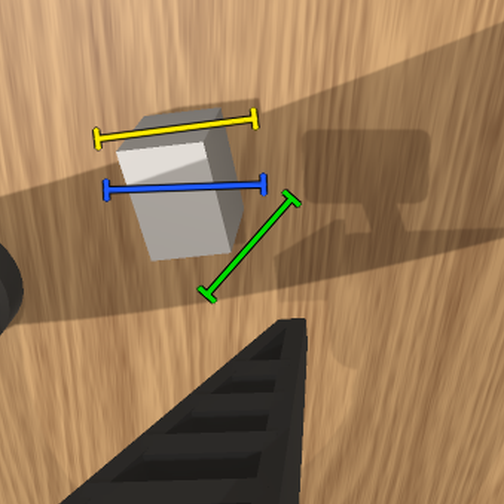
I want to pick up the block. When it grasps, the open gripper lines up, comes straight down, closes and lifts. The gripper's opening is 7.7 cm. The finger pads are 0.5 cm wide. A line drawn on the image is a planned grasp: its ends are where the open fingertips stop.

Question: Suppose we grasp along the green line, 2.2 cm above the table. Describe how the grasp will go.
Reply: The fingers miss it, and close on air.
